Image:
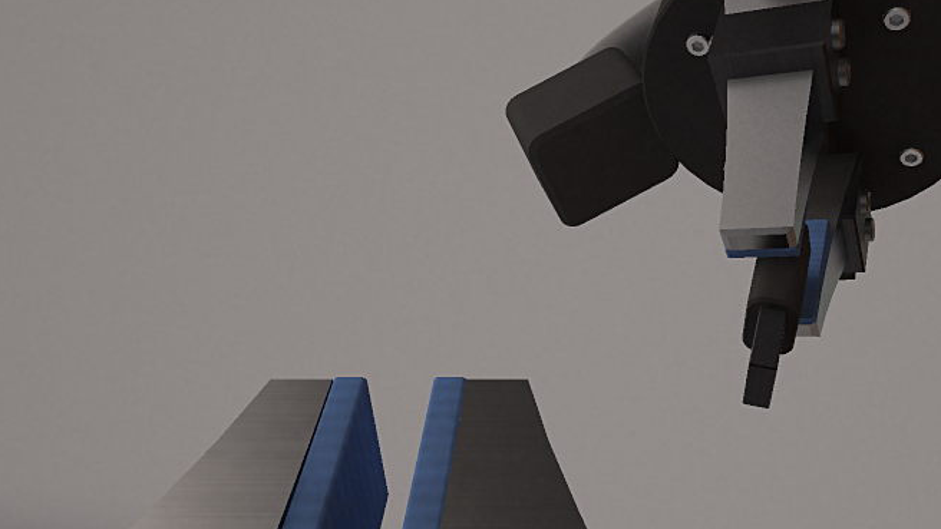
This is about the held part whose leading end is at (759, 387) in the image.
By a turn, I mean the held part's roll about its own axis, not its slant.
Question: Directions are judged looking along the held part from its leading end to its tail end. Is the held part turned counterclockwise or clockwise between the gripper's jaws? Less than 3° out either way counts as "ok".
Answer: Clockwise

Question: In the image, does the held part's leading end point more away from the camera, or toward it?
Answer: Toward

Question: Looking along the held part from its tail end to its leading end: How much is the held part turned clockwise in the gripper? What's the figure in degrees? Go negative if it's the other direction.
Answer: -17
